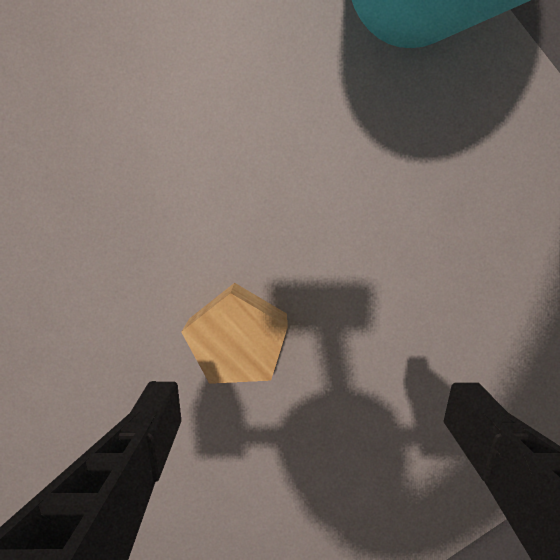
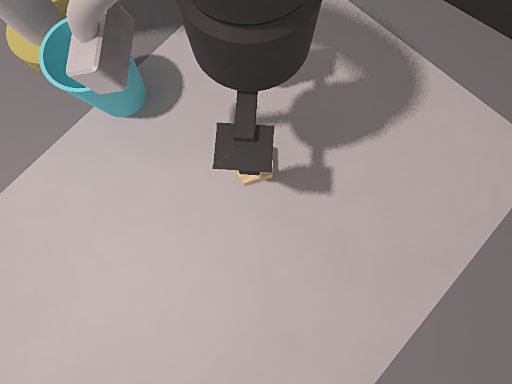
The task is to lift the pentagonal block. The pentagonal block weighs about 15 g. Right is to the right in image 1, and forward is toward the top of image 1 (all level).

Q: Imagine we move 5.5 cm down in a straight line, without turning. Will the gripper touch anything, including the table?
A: Yes.
